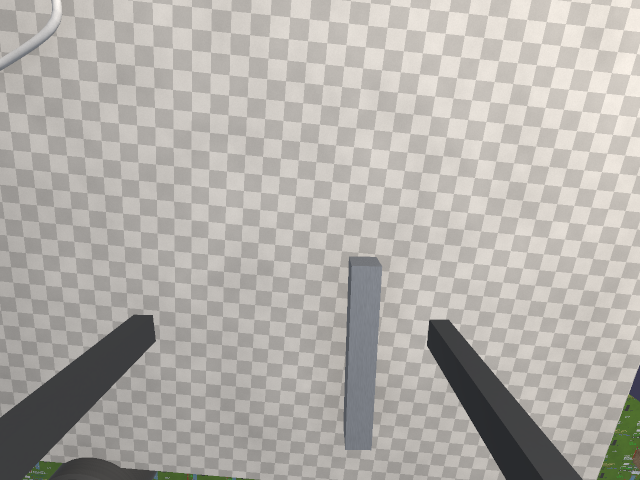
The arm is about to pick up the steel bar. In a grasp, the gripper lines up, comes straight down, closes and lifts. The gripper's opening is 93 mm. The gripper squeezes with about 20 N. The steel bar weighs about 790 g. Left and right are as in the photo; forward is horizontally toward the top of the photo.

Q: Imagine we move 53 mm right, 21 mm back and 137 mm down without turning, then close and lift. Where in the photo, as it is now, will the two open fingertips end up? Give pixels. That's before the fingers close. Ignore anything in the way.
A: (317, 265) and (435, 267)

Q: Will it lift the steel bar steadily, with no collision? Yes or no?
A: No

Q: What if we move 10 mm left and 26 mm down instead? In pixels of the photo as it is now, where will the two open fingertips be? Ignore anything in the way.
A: (164, 297) and (384, 300)

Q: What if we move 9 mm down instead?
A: (167, 315) and (419, 319)

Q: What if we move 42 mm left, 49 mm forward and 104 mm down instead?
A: (166, 174) and (312, 176)

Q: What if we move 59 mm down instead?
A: (214, 271) and (390, 273)

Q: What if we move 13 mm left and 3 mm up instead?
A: (111, 332) and (391, 336)

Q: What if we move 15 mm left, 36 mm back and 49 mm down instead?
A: (185, 343) and (362, 346)

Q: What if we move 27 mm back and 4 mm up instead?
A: (158, 403) and (425, 408)
